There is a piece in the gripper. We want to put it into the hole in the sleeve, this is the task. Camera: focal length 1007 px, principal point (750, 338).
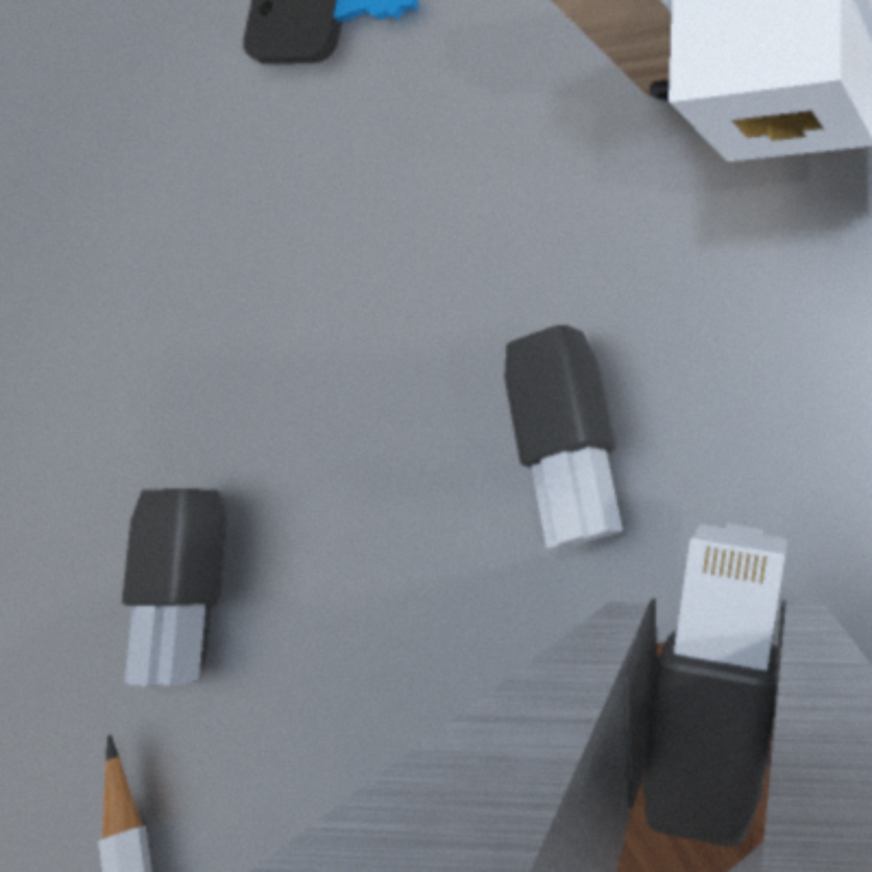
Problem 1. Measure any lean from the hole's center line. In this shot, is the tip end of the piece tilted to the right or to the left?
It's tilted to the right.

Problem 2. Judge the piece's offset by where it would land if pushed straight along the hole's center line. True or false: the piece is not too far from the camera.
True

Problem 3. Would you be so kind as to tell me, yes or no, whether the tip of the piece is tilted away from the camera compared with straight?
No

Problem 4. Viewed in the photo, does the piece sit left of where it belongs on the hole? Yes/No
Yes

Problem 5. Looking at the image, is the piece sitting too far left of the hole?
Yes

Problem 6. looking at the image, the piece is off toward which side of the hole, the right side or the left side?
the left side
